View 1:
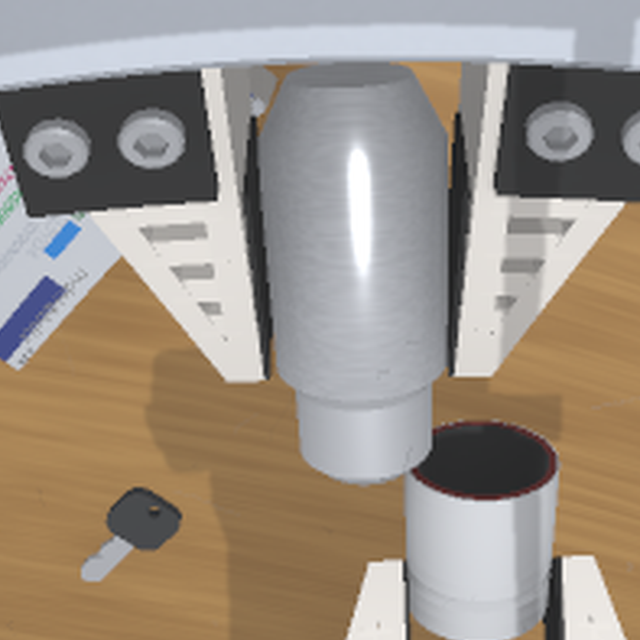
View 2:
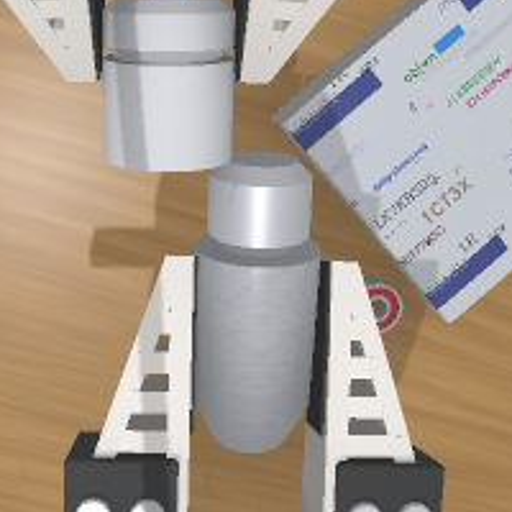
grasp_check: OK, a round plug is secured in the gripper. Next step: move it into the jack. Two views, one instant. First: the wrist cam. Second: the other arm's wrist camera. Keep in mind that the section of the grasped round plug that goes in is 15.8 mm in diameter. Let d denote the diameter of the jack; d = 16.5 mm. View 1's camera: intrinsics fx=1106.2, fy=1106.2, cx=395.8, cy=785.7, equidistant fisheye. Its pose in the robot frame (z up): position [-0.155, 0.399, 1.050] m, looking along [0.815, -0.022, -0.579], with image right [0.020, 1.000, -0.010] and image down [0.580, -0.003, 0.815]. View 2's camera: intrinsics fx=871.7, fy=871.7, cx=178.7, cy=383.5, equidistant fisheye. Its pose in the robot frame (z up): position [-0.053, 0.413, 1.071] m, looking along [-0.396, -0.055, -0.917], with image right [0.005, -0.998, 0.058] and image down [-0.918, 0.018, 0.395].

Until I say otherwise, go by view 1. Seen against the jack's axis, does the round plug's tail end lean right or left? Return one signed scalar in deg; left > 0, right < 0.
0.2
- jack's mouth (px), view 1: (482, 458)
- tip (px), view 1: (366, 459)
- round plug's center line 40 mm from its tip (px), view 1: (352, 144)
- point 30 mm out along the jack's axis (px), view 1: (488, 228)
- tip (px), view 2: (261, 158)
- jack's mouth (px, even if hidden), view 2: (167, 155)
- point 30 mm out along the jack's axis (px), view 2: (166, 336)
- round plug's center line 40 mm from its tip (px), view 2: (251, 393)
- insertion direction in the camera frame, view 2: [0.01, -0.87, -0.48]
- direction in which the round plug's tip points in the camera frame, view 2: [0.01, -0.88, -0.47]
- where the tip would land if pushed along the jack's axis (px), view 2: (261, 156)
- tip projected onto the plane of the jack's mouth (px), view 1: (366, 461)
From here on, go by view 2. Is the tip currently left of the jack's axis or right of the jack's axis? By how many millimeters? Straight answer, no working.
right, 14 mm
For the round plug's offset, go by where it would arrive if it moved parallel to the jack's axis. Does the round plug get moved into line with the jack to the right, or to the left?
left
